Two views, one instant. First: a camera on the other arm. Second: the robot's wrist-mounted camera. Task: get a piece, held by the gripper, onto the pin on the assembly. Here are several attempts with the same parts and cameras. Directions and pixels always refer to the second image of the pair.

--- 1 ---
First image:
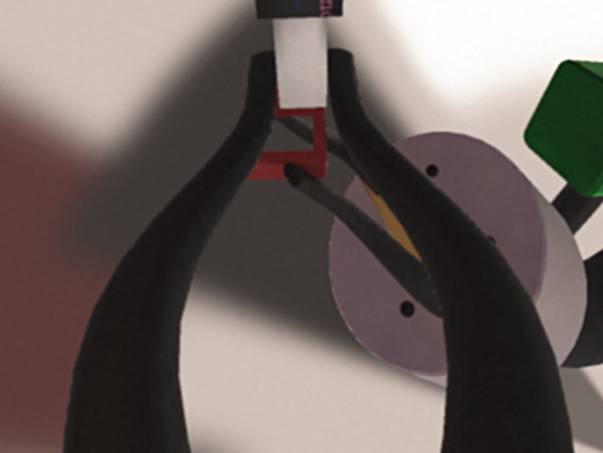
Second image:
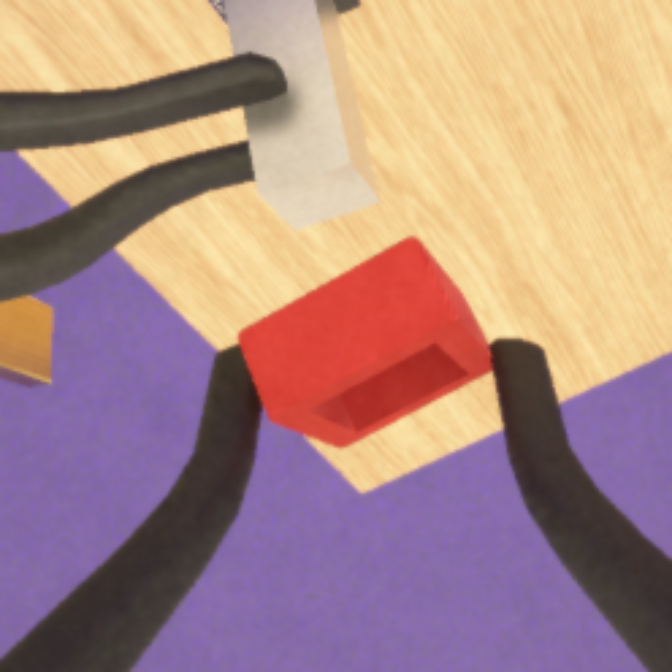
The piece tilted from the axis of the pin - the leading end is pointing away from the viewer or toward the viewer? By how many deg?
away, 3°
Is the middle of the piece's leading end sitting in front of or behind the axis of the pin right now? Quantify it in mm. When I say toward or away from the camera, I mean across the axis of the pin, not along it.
behind, 5.0 mm
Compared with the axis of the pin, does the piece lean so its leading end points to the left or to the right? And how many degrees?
left, 11°
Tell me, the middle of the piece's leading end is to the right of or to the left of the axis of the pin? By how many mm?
right, 1.3 mm
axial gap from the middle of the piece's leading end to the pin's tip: 12.4 mm

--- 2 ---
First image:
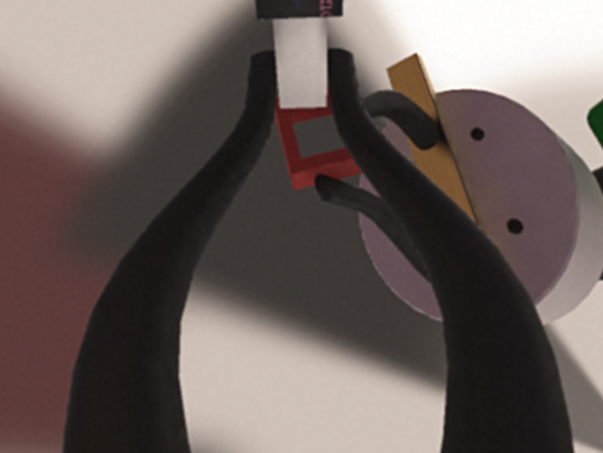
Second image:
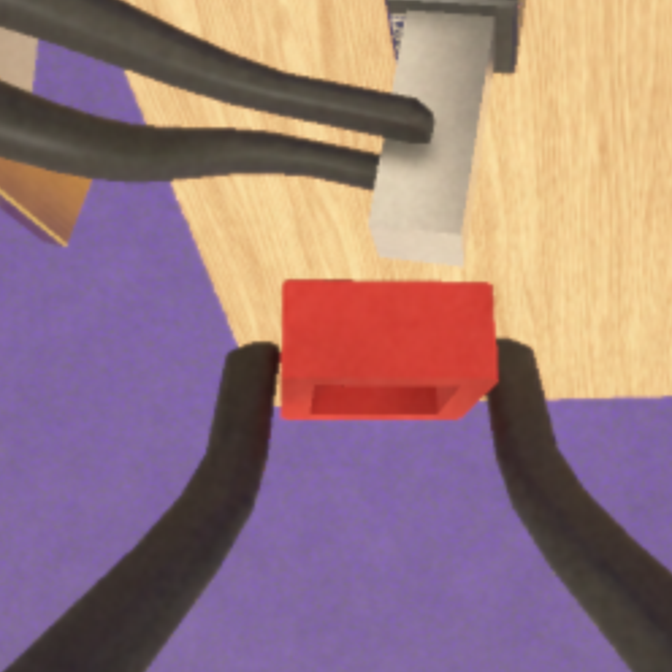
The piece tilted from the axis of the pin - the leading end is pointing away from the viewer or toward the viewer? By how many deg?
away, 2°
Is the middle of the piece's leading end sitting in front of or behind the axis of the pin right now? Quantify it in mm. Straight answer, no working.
in front, 4.5 mm
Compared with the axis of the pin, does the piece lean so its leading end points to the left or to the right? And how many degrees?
left, 10°
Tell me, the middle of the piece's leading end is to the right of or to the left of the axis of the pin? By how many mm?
left, 3.2 mm
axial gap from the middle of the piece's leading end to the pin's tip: 10.0 mm

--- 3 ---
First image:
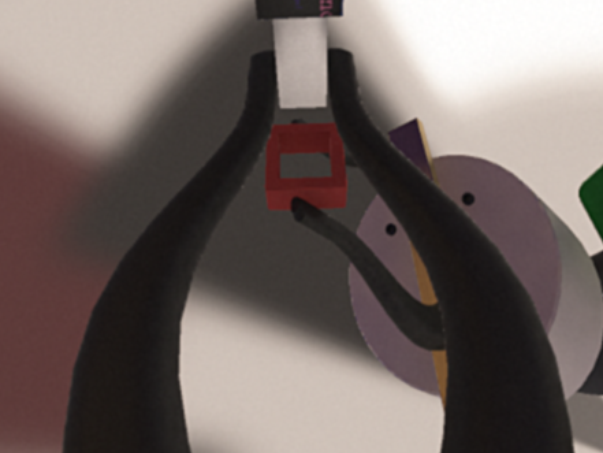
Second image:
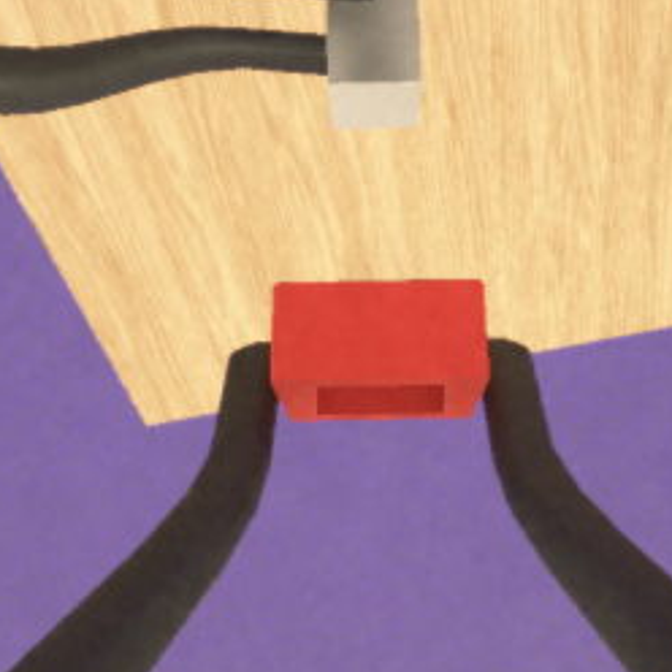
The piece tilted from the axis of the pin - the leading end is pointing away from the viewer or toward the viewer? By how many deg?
0°
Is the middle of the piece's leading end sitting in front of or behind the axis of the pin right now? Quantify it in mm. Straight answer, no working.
0.0 mm
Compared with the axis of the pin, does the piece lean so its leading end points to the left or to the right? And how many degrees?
0°
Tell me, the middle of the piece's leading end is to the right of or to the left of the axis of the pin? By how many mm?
0.0 mm
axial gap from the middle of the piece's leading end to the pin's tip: 26.0 mm

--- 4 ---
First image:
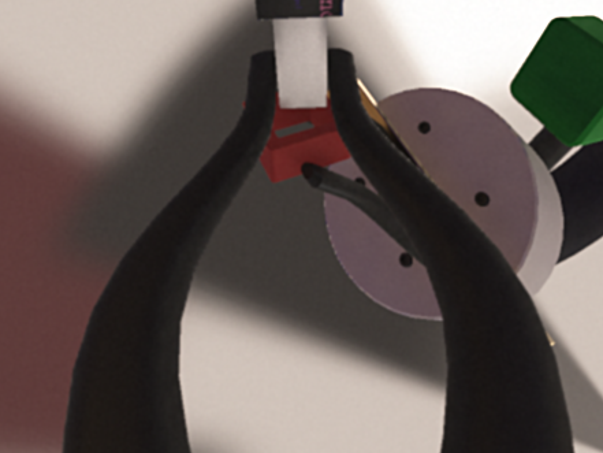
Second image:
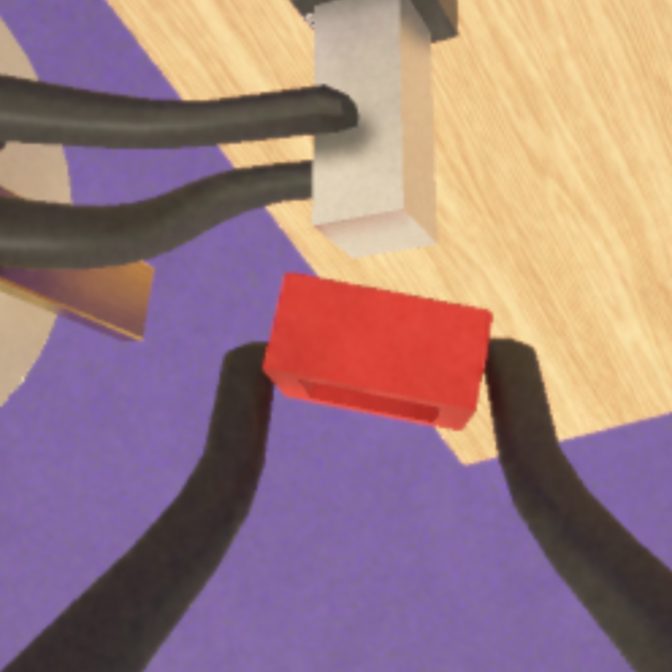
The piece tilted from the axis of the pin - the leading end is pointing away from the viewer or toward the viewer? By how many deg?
toward, 6°
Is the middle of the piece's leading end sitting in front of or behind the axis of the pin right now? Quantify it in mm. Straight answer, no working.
behind, 1.8 mm
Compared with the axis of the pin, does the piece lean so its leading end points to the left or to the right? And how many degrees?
right, 12°
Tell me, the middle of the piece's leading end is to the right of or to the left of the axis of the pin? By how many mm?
right, 1.3 mm
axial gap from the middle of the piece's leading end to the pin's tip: 8.8 mm

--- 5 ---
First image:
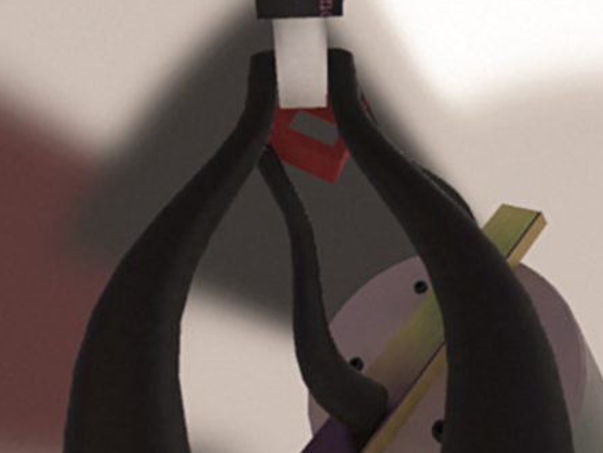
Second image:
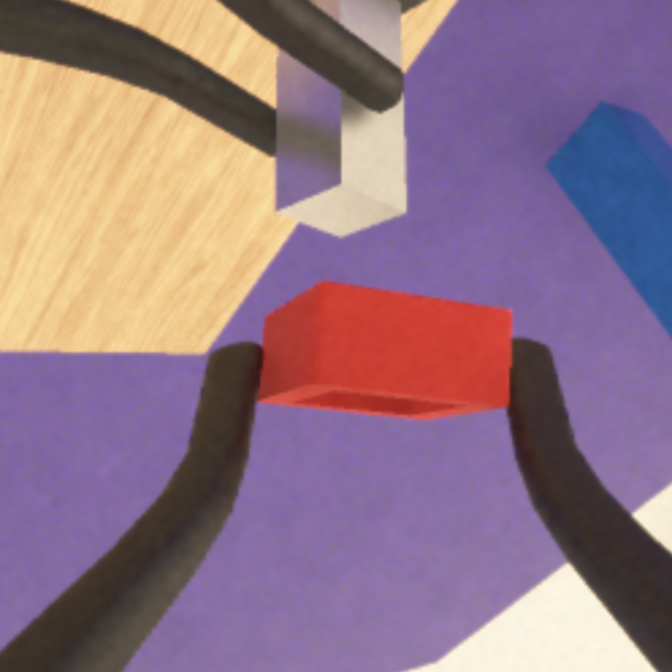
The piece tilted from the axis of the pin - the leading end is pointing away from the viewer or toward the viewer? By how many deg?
toward, 5°
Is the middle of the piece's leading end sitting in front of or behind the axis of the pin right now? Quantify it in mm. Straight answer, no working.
in front, 0.4 mm
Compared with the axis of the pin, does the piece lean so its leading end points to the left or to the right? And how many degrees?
right, 5°
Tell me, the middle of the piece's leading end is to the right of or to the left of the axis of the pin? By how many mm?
right, 4.6 mm
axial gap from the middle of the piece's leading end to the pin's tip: 12.5 mm

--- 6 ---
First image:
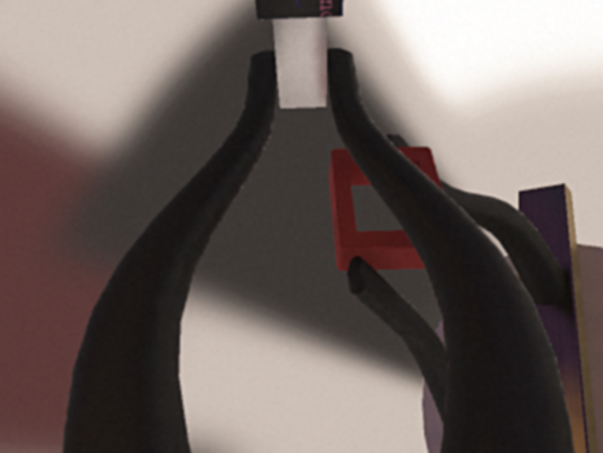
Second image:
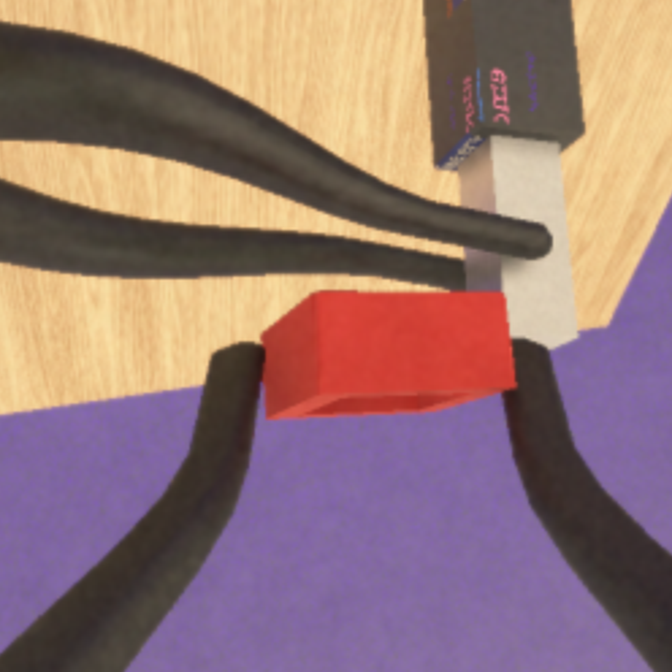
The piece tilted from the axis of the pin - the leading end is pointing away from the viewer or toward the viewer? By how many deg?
toward, 3°
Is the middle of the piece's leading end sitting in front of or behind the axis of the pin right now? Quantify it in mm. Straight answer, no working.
in front, 27.1 mm
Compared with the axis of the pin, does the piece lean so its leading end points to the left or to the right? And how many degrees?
left, 2°
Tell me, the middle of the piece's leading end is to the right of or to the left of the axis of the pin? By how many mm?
left, 17.9 mm
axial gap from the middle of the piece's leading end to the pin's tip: 1.1 mm
